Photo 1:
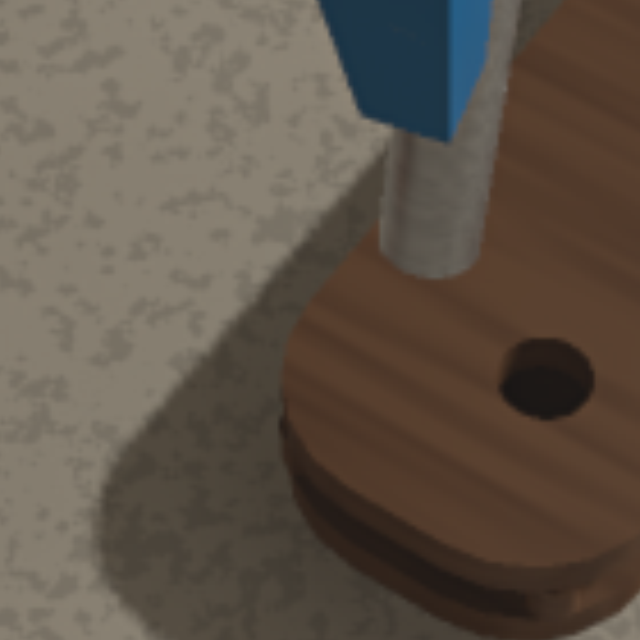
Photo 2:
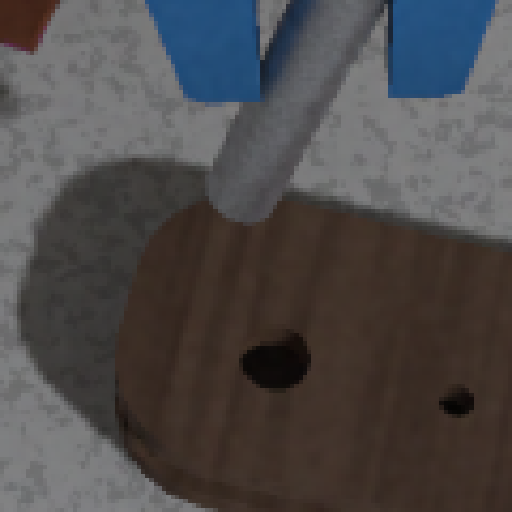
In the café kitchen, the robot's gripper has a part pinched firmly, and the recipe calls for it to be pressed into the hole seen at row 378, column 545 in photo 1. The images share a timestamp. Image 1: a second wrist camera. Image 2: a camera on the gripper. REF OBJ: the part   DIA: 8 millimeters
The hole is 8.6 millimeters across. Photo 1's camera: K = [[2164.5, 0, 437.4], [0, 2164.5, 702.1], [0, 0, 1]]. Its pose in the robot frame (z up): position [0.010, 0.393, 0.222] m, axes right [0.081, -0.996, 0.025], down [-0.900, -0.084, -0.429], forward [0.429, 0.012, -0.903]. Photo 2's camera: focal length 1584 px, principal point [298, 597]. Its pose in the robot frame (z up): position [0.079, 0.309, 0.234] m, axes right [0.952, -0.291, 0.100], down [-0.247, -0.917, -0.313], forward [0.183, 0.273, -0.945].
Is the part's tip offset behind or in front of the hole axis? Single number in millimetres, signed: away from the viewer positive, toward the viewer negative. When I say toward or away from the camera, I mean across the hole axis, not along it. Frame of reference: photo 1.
-2.5
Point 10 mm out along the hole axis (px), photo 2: [282, 317]
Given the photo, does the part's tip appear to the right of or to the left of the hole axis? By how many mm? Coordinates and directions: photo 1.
Left, 10.5 mm
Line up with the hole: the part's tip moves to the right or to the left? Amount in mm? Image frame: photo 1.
Right, 10.5 mm
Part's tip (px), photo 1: [429, 242]
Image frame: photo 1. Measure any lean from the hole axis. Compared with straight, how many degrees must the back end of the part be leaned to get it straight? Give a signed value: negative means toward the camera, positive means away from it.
-11°
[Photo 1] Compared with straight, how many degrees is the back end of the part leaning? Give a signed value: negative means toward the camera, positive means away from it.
+11°
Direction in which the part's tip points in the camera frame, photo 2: [-0.30, 0.29, 0.91]
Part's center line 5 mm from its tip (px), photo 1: [436, 193]
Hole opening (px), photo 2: [275, 357]
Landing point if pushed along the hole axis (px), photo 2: [230, 286]
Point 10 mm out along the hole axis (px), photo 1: [554, 310]
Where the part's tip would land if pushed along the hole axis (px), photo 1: [424, 392]
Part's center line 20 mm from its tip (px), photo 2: [296, 82]
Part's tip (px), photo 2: [241, 190]
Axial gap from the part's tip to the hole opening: 21.2 mm
